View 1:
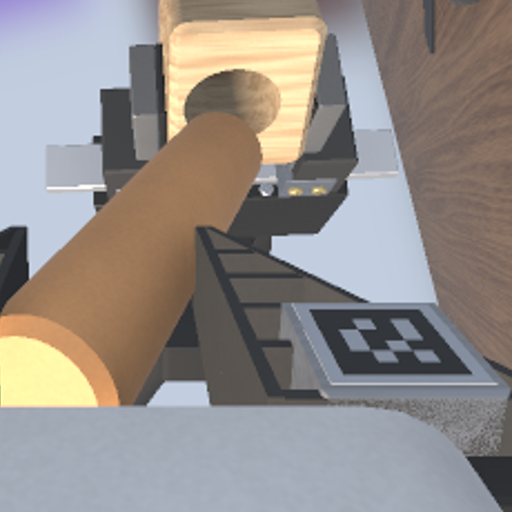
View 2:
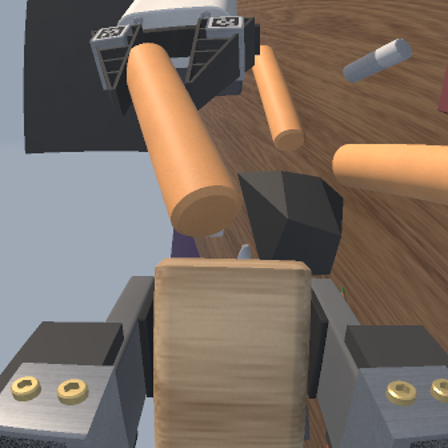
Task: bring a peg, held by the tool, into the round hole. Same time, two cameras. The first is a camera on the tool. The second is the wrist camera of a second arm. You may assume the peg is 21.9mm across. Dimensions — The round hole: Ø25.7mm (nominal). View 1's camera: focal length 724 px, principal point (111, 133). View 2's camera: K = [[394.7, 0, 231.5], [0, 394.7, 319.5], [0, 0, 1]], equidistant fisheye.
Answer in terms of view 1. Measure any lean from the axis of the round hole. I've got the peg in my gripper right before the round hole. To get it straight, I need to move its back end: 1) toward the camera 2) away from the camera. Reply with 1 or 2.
2

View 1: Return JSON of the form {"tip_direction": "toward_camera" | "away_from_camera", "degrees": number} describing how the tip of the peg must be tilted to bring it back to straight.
{"tip_direction": "toward_camera", "degrees": 30}

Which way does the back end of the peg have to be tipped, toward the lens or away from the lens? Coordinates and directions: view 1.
Away from the lens

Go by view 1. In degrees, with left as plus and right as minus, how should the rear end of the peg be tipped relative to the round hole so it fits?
-15°

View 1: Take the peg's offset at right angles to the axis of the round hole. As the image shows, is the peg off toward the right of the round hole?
No

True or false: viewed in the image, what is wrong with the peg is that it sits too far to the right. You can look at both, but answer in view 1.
False

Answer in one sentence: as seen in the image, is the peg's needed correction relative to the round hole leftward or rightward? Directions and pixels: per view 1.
Its needed correction is rightward.
